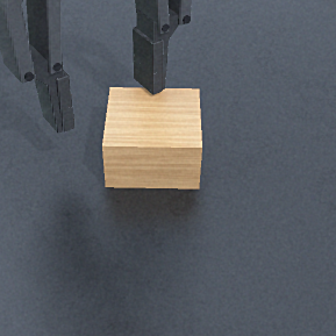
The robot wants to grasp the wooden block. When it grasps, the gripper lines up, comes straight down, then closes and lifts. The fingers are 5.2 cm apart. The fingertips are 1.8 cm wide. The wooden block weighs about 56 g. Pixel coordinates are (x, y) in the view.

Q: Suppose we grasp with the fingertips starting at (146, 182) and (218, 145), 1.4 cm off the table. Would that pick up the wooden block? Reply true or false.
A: false
